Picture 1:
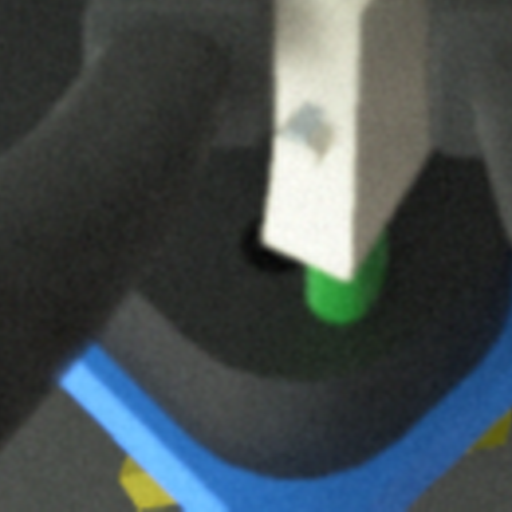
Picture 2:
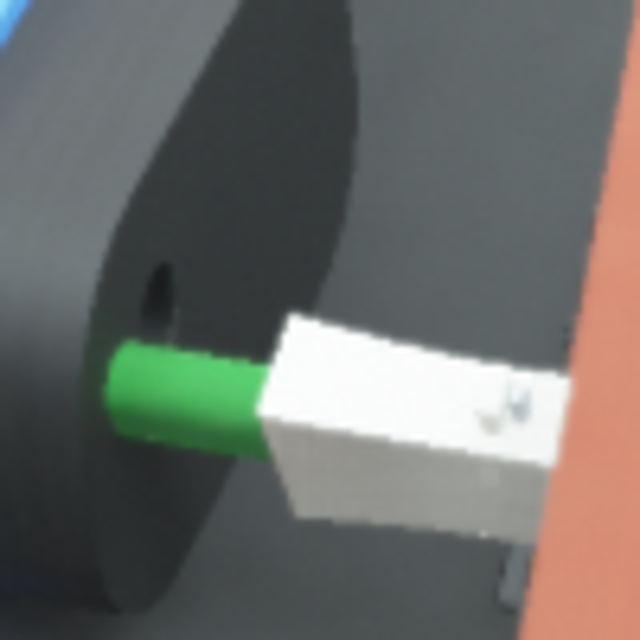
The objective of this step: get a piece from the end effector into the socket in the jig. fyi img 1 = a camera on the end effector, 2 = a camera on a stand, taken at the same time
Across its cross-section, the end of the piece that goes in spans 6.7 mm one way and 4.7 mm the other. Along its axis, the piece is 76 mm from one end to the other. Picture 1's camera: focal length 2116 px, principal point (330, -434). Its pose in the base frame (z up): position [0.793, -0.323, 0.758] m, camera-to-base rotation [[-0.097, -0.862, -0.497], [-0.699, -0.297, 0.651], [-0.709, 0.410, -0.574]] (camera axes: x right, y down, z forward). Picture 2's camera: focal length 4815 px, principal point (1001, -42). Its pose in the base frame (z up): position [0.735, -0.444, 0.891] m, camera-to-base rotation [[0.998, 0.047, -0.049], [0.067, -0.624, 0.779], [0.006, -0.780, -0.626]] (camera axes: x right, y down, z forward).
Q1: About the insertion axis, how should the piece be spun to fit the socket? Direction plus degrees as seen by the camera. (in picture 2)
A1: CW 17°

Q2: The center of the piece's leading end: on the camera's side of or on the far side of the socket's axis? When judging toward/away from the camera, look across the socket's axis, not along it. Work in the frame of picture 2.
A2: camera's side

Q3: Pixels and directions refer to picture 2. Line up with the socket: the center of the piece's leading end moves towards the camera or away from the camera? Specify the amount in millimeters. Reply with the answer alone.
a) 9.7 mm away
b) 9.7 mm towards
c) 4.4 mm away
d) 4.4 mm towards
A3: c

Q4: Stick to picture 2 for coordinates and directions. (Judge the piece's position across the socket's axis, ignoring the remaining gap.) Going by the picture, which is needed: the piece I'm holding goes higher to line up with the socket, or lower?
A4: higher

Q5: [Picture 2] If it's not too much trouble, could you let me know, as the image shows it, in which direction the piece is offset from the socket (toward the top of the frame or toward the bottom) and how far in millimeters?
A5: Toward the bottom of the frame, 4.6 mm
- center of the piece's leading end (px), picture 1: (346, 285)
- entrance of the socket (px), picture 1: (286, 234)
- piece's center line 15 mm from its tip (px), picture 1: (351, 156)
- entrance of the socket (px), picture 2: (159, 318)
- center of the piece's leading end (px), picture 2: (123, 388)
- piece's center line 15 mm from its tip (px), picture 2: (360, 429)
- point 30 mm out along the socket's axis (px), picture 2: (630, 398)
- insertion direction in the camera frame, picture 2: [-0.97, -0.15, 0.17]
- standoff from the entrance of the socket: 0.2 mm
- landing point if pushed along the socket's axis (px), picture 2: (121, 388)
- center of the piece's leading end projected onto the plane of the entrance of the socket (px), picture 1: (346, 286)
